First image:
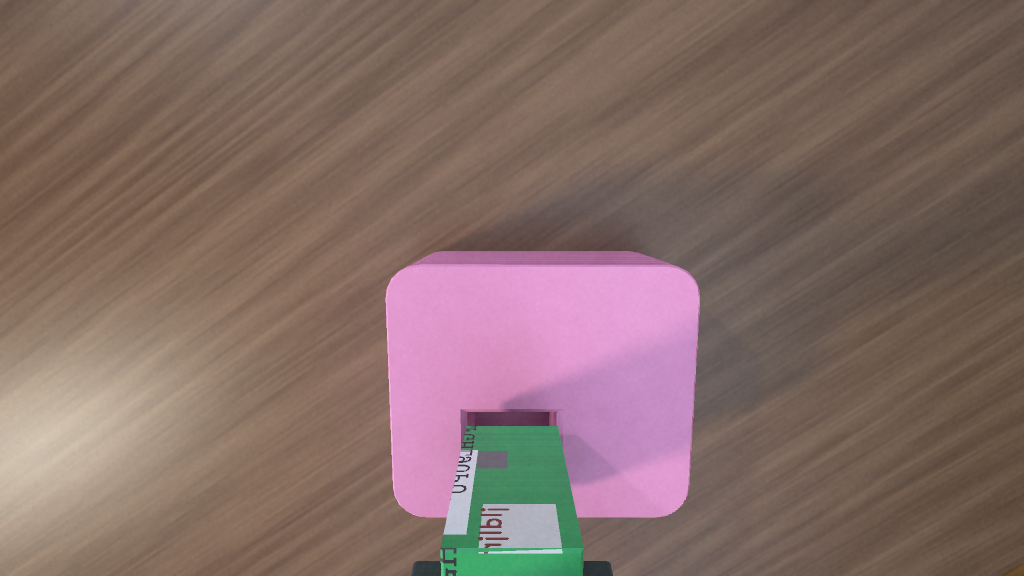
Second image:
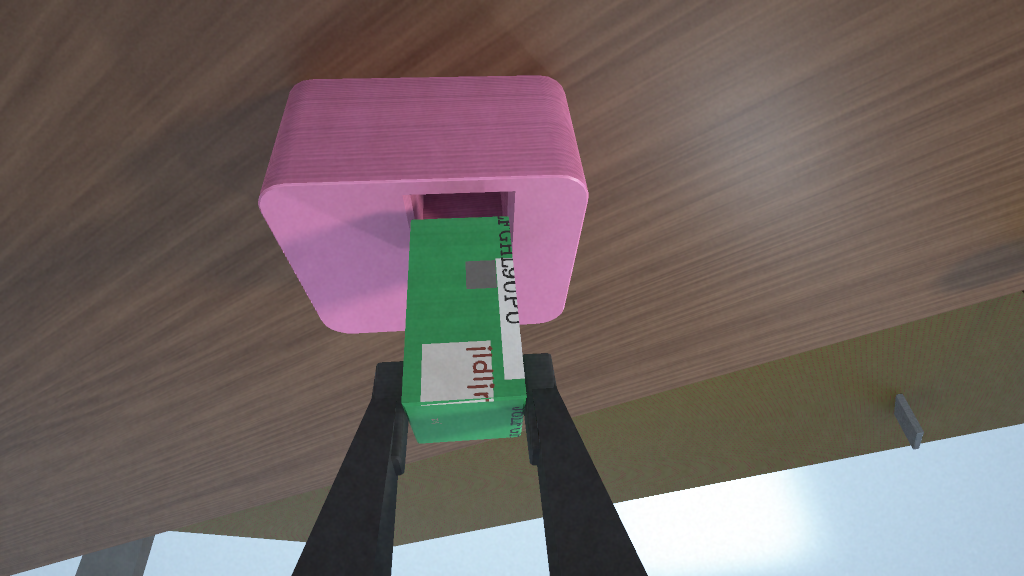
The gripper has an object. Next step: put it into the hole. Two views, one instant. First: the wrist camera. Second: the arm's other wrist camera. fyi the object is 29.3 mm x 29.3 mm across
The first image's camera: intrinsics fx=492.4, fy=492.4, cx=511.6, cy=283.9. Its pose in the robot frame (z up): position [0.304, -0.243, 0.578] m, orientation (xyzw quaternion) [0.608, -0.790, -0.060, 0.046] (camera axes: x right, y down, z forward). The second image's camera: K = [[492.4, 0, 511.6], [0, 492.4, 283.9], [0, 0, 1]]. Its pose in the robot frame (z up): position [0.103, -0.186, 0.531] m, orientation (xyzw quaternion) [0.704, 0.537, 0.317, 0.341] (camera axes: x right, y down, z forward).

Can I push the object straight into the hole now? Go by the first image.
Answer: Yes. It's lined up and straight, so guide it straight in.
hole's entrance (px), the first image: (511, 456)
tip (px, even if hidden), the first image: (512, 467)
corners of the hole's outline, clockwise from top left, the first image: (466, 414), (557, 414), (556, 498), (467, 498)
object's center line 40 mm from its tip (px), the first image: (512, 552)
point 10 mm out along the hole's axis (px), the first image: (511, 472)
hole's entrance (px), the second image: (462, 230)
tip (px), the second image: (462, 247)
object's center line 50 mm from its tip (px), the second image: (466, 391)
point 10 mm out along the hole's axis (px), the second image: (462, 253)
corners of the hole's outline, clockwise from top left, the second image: (409, 199), (508, 196), (506, 256), (421, 260)
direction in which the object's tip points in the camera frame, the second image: [-0.08, -0.82, 0.57]
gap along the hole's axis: 7.2 mm
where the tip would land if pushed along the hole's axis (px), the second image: (462, 230)
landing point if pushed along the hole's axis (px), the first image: (512, 456)
